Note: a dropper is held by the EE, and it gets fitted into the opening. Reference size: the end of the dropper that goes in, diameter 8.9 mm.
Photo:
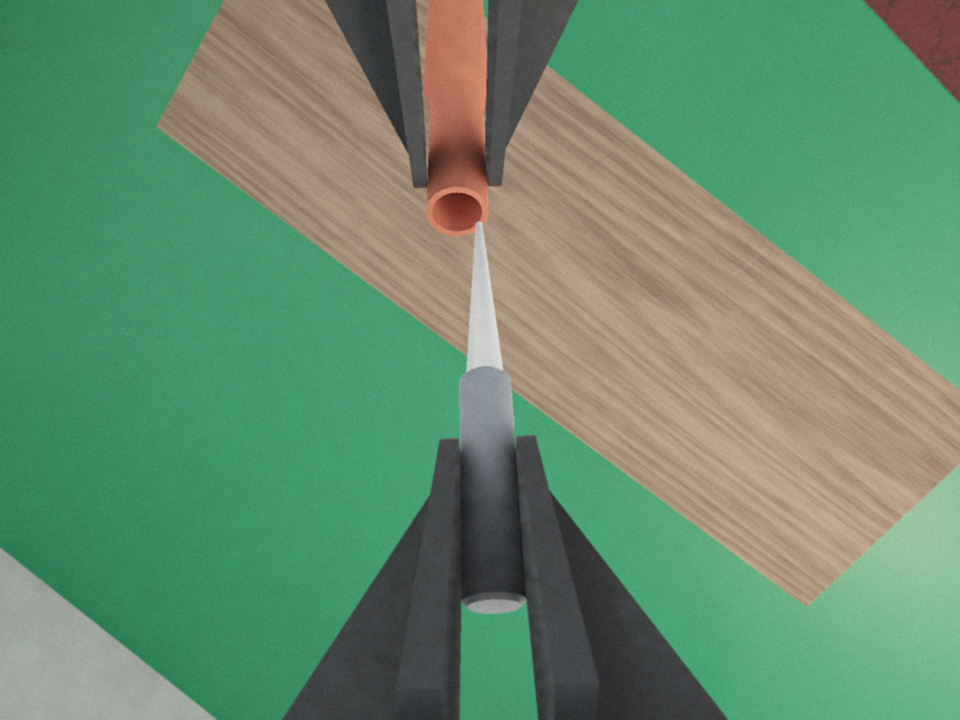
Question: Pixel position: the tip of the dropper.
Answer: (478, 223)
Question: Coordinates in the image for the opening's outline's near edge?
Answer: (456, 192)
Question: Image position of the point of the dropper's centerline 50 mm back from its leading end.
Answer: (484, 366)
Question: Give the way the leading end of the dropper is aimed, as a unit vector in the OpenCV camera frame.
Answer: [-0.03, -0.81, 0.59]
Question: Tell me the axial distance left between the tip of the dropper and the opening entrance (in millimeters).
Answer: 2 mm
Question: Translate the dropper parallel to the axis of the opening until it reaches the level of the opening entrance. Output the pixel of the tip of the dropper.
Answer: (478, 218)
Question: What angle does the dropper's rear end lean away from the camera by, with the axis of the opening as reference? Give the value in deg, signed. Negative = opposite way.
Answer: 0
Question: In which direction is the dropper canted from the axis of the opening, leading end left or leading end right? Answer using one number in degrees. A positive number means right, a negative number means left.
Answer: 0
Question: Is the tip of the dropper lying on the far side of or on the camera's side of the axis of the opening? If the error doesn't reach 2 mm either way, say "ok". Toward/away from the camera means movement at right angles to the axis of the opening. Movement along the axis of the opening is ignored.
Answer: Far side
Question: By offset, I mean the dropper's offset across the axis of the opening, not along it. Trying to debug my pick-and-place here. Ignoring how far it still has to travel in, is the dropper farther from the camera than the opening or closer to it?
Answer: Farther
